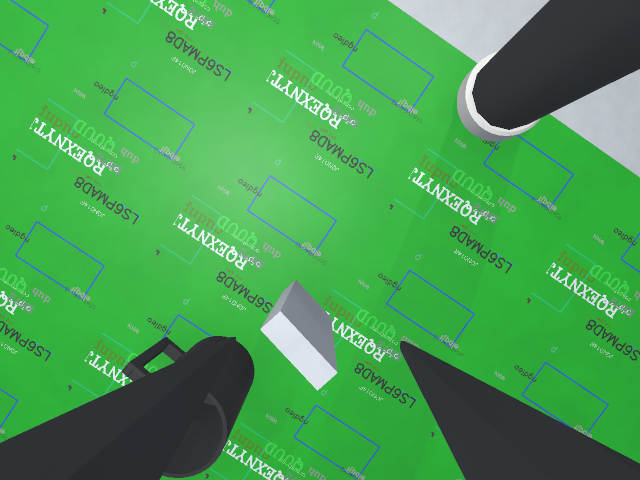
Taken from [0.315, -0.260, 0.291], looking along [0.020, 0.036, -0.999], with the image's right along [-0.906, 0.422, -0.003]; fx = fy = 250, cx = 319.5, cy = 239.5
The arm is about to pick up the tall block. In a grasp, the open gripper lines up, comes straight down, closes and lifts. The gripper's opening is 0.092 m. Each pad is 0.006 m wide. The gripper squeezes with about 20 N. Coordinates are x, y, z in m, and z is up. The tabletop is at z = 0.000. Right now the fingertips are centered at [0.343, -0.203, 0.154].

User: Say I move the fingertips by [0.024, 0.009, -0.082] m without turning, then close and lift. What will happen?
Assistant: It's held firmly, and lifts cleanly.

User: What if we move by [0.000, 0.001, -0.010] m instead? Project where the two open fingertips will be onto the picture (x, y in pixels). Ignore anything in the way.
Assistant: [242, 335] and [395, 339]

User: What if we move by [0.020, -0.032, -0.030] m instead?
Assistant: [204, 291] and [340, 294]

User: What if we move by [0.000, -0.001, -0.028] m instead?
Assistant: [248, 320] and [385, 324]

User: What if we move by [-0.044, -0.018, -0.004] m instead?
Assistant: [293, 276] and [455, 280]

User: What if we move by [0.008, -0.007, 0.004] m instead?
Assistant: [214, 338] and [383, 343]

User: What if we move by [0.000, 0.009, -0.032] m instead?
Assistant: [256, 331] and [390, 335]

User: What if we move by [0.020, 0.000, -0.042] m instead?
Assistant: [230, 326] and [356, 329]

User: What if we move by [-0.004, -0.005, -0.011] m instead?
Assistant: [243, 321] and [396, 325]
